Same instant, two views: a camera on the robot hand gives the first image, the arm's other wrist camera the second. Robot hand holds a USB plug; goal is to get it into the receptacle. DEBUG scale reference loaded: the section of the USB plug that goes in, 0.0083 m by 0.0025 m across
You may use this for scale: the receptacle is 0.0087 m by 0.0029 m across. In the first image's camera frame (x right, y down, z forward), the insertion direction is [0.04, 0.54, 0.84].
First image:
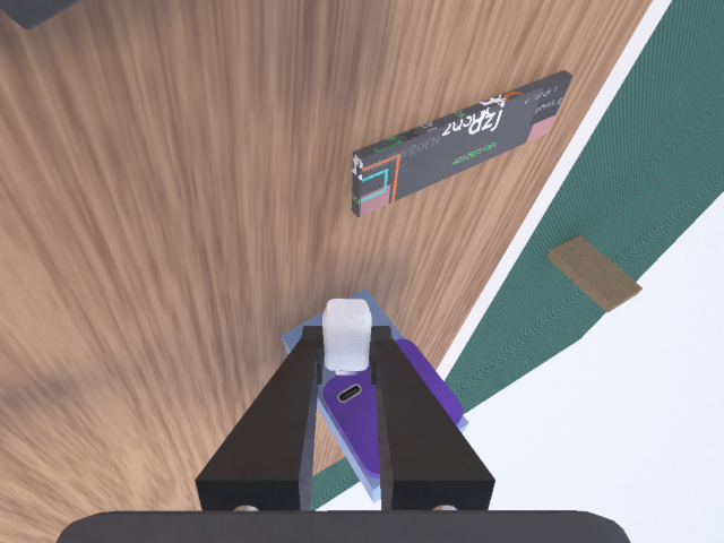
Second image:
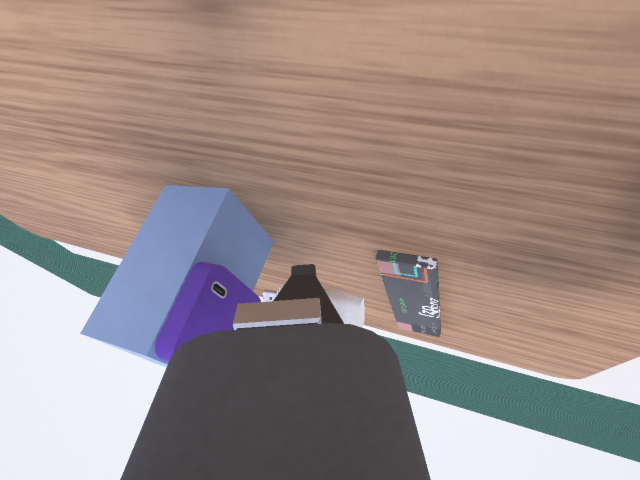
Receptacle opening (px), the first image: (349, 393)
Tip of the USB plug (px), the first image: (346, 371)
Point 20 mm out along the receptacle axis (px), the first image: (346, 373)
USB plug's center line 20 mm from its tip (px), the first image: (346, 339)
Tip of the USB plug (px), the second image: (264, 299)
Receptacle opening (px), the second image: (219, 289)
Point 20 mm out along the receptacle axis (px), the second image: (261, 298)
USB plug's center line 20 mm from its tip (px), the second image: (315, 307)
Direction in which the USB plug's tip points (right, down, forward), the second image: [-0.94, -0.10, 0.33]
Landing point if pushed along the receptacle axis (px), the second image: (219, 290)
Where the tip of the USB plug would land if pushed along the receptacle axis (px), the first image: (349, 393)

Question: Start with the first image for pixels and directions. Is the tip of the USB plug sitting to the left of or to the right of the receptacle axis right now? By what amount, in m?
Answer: 0.0001 m right

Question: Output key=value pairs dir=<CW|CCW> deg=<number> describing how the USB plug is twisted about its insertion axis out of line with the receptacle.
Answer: dir=CW deg=31.7

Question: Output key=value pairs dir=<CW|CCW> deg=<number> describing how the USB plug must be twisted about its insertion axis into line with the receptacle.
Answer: dir=CCW deg=31.7

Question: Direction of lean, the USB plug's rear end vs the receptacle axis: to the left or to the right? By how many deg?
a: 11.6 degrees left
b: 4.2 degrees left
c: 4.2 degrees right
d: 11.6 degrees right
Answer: c

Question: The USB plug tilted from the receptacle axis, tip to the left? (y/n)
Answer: Yes

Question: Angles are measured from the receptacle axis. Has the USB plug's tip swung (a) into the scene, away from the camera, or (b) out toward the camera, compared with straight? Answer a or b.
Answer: b

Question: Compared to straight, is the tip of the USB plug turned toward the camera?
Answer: Yes

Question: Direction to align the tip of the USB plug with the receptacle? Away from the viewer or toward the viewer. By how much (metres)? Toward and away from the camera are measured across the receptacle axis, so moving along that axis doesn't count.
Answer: 0.0001 m toward
